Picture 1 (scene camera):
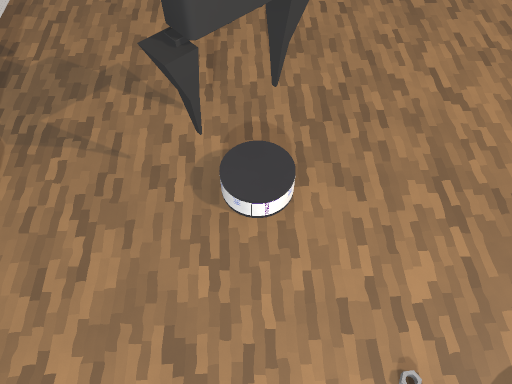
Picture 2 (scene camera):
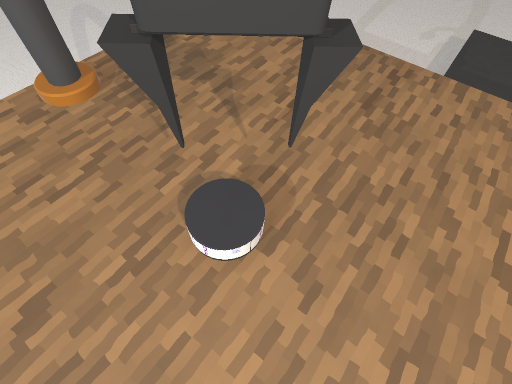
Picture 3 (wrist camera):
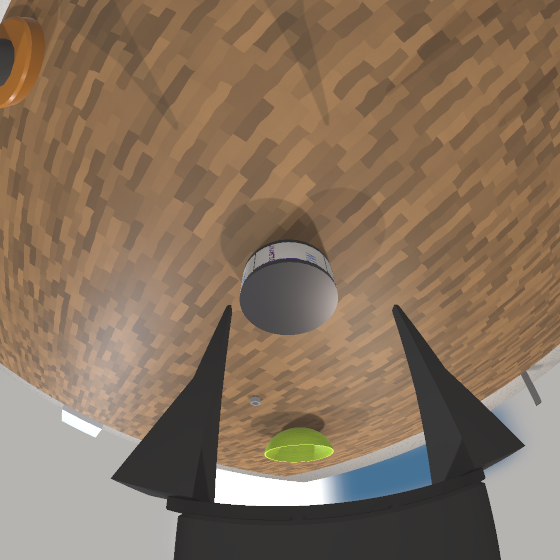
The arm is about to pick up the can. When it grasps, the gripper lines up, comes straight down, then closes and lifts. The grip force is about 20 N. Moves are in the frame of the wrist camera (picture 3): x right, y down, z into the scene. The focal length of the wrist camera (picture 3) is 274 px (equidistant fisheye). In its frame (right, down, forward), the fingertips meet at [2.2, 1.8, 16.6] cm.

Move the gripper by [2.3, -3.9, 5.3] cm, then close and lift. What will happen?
A finger hits the can on the way in.

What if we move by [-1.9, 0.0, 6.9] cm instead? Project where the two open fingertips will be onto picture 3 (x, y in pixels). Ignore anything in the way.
[224, 299] and [341, 300]

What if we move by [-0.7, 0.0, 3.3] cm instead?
[229, 303] and [367, 303]
